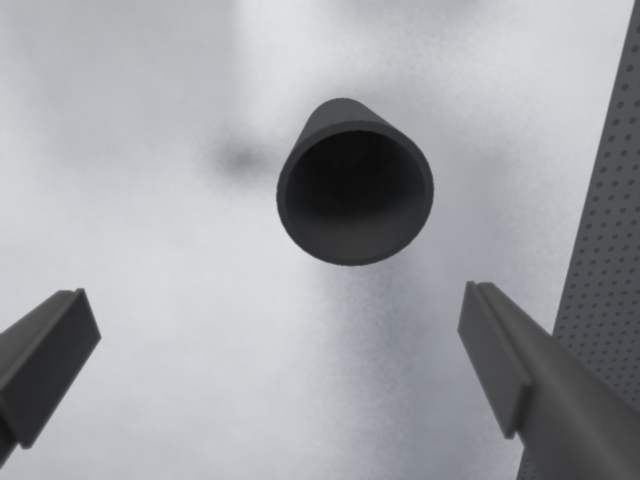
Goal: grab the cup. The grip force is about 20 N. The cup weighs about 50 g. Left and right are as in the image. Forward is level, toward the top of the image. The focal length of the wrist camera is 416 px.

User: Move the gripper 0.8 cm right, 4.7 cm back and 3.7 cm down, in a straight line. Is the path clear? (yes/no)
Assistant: yes

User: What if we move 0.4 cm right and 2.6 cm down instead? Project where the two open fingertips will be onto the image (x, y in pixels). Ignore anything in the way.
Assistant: (149, 256) and (448, 251)
